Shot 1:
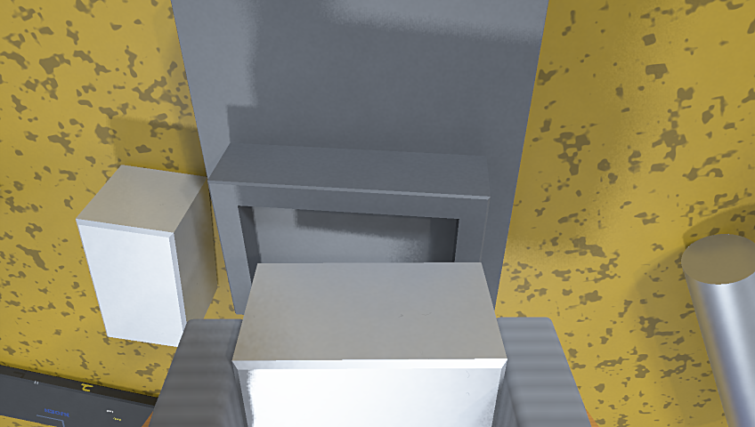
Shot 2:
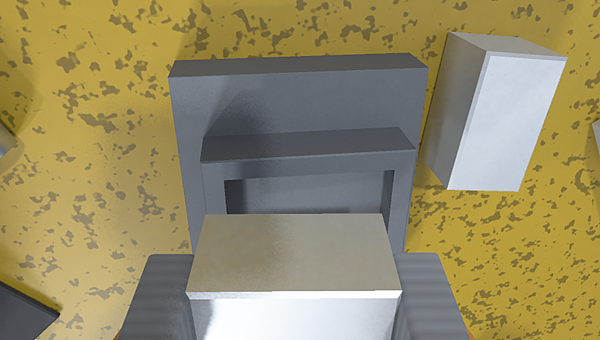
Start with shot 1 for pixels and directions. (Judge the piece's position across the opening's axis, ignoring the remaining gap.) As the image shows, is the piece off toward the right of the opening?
Yes
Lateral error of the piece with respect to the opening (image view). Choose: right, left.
Right
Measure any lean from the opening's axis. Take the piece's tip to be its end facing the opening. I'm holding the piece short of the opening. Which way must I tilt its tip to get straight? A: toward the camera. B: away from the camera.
A
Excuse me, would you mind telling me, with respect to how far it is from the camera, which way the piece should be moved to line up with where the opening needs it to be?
Farther from the camera
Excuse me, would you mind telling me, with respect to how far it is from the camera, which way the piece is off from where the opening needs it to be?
Too near the camera
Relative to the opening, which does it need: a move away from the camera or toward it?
away
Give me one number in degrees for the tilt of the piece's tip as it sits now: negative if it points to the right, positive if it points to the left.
+6°
